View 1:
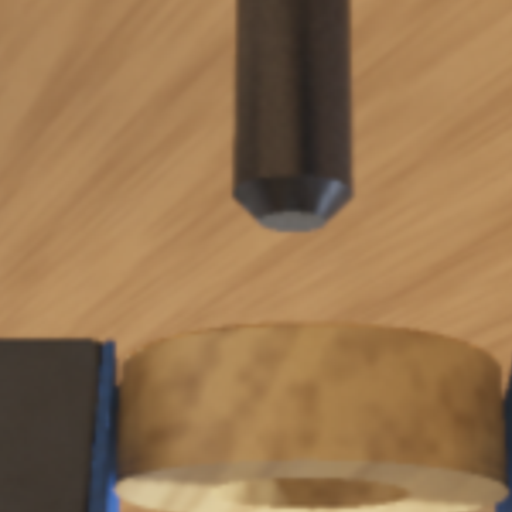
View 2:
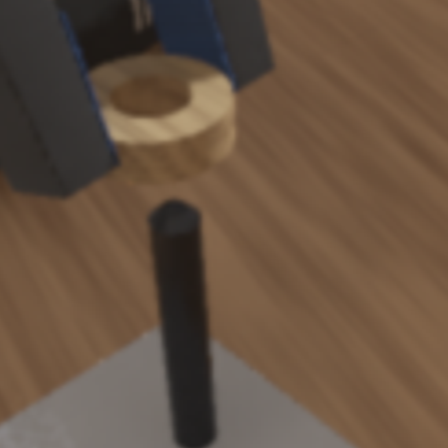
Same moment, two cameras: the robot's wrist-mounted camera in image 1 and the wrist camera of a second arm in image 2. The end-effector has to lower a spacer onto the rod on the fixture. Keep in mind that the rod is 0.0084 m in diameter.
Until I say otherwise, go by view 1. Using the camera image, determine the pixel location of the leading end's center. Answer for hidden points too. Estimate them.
x=310, y=368
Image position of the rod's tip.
x=292, y=222
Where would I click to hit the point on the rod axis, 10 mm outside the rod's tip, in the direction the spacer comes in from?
x=292, y=373
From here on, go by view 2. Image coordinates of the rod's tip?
x=173, y=207
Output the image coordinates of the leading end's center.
x=155, y=139
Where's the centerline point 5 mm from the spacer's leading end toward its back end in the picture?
x=152, y=110
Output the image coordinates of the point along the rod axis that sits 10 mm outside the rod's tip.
x=168, y=153
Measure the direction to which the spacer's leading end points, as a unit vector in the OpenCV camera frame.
[-0.02, 0.76, 0.65]
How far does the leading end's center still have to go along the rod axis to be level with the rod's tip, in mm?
10 mm
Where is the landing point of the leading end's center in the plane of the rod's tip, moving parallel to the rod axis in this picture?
x=161, y=195
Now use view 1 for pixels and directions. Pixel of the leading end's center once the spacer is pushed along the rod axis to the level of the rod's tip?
x=310, y=206
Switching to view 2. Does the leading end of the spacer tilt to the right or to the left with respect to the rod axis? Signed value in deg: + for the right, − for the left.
0
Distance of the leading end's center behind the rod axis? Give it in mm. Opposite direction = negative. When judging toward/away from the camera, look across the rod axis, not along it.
3
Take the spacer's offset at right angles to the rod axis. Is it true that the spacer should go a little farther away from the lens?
No
